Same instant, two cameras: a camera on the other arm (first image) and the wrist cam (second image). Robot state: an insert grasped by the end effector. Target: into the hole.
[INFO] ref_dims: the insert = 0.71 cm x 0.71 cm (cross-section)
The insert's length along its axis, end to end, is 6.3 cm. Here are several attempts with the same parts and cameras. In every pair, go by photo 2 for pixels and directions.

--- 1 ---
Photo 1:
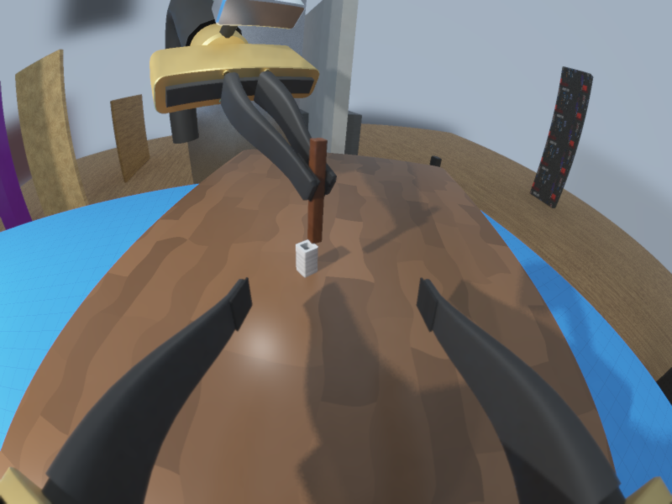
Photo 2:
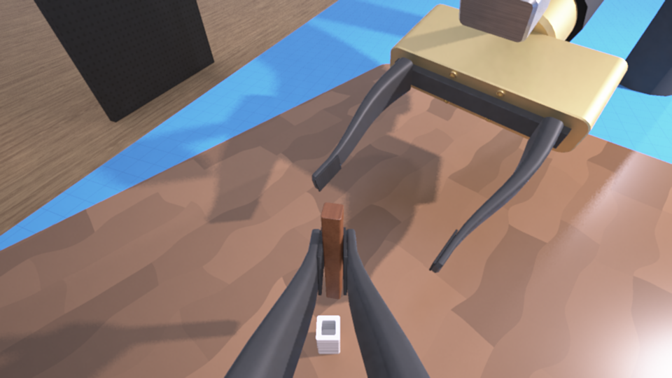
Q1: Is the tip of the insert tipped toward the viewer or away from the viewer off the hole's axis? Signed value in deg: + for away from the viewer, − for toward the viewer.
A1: 0
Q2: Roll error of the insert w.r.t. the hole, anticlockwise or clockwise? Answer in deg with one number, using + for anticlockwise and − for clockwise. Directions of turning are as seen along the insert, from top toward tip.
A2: -10
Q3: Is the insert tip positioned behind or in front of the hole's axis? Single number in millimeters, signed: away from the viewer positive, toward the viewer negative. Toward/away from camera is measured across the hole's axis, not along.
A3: +12.4
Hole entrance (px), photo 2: (328,327)
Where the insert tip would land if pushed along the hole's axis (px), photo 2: (334,302)
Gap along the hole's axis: 12.9 mm

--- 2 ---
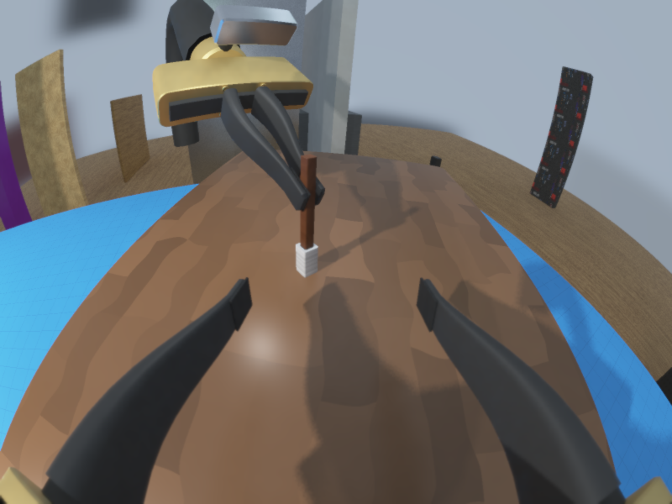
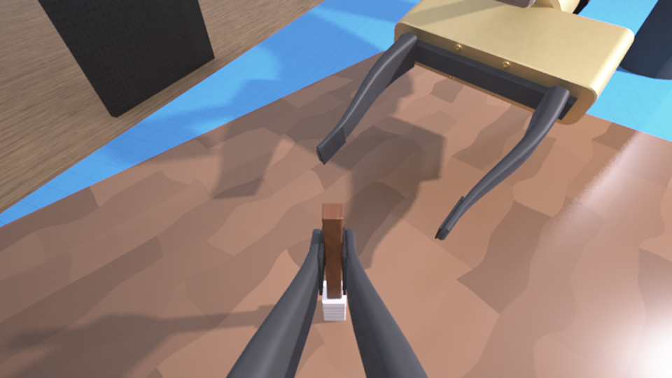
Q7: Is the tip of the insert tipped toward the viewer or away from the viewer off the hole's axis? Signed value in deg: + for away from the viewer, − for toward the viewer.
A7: 0
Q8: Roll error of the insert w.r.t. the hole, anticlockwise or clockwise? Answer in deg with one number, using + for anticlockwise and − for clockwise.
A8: 0
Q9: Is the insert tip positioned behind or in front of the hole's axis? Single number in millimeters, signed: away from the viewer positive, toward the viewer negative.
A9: 0.0
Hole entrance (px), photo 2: (334,291)
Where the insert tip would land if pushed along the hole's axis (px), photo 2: (334,291)
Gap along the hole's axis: 0.1 mm

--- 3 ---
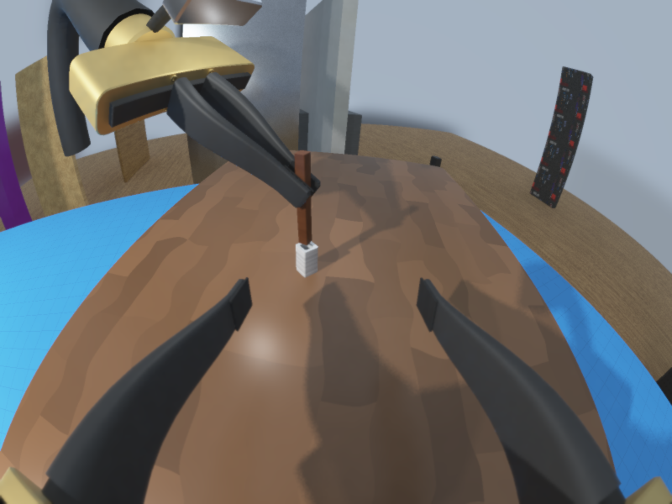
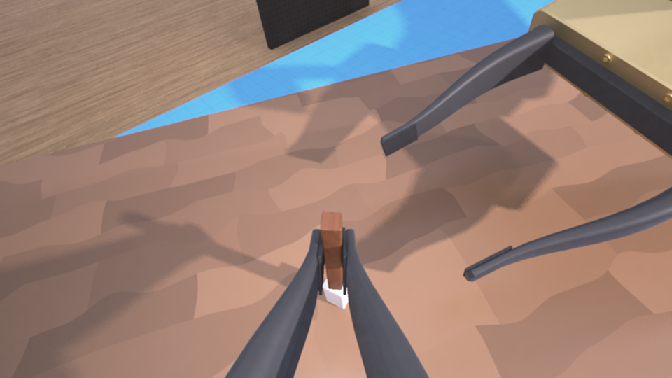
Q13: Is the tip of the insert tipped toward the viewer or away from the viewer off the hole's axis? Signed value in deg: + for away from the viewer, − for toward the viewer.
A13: +2
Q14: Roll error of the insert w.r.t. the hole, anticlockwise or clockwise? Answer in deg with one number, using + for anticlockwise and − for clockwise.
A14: +24
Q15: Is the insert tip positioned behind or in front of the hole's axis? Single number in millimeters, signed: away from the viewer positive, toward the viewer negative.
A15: -1.4
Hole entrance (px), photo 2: (337,281)
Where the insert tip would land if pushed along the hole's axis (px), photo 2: (335,284)
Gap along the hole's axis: 2.6 mm
